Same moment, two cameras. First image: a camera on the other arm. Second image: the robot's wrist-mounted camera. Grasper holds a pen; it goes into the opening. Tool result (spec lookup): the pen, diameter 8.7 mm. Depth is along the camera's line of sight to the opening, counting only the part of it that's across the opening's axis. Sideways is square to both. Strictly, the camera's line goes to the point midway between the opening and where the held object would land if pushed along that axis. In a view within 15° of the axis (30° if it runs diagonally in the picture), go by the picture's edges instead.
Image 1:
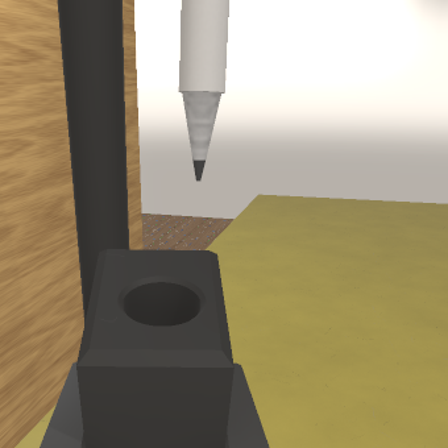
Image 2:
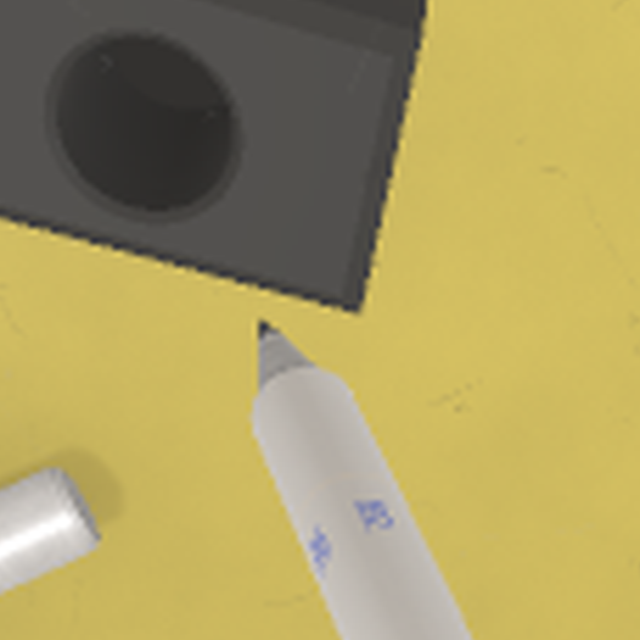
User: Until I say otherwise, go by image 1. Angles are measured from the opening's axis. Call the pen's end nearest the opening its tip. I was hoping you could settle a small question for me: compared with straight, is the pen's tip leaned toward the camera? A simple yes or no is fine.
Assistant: Yes
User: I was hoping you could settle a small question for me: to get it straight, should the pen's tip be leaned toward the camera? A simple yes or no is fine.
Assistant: No
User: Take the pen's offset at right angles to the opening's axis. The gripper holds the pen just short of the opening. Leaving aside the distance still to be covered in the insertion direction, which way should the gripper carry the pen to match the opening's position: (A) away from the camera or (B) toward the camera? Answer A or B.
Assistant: B
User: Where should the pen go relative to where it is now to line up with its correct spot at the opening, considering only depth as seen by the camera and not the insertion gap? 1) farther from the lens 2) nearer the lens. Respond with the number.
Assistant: 2
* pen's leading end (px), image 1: (198, 181)
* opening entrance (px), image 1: (161, 299)
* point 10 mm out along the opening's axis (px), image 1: (162, 255)
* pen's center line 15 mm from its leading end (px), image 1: (201, 99)
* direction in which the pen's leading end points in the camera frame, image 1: [-0.02, 0.95, 0.32]
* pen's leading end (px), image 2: (262, 323)
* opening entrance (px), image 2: (144, 129)
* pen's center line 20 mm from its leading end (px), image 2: (314, 438)
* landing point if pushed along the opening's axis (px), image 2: (281, 242)
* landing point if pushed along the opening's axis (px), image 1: (194, 264)
